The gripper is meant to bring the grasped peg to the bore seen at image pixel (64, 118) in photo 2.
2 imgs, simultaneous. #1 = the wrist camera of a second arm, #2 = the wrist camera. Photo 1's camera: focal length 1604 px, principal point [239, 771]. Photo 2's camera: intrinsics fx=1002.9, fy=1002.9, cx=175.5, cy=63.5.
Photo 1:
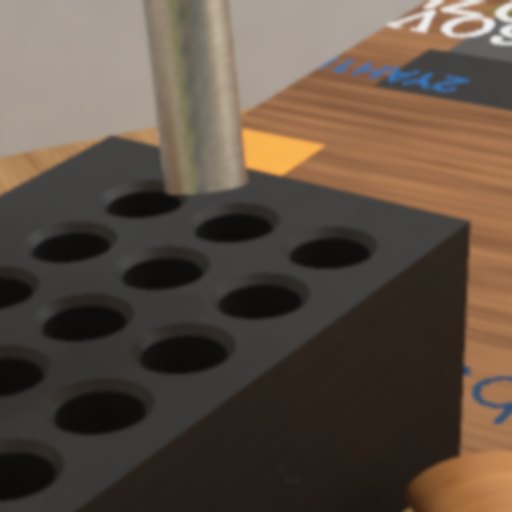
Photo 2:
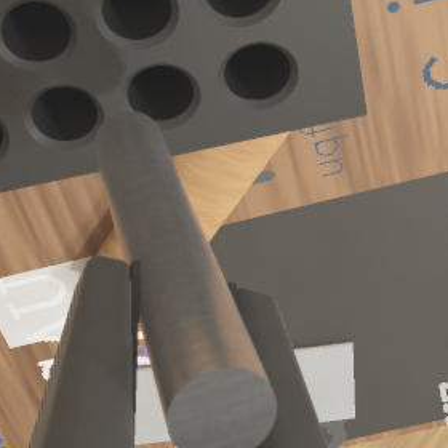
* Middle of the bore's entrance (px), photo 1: [182, 348]
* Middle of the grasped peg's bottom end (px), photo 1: [206, 186]
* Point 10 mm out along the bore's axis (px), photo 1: [176, 272]
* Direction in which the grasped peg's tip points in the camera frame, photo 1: [0.11, 0.88, 0.46]
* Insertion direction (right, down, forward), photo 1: [0.06, 0.73, 0.68]
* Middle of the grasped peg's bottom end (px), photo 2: [128, 142]
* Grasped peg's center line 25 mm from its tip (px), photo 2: [154, 219]
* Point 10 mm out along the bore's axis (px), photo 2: [61, 155]
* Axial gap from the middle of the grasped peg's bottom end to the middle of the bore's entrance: 15.6 mm
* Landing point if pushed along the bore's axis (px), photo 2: [126, 85]
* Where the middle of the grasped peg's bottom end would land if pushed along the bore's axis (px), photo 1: [214, 303]
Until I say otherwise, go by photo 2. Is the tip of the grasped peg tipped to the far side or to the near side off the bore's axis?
Far side
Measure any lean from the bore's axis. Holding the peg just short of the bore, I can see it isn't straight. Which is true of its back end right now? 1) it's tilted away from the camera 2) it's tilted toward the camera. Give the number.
2
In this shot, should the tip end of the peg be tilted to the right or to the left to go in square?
It should be tilted to the right.
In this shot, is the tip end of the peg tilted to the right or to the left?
It's tilted to the left.
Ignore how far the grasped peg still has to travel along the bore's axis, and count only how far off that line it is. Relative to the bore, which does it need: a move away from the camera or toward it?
away
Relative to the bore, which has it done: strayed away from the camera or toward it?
toward
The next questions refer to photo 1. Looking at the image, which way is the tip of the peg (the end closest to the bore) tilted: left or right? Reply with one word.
right
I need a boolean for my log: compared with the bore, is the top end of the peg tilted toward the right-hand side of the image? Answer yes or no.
no
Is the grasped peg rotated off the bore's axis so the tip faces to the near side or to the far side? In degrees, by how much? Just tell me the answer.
15.0° to the near side
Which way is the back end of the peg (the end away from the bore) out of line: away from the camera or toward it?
Away from the camera
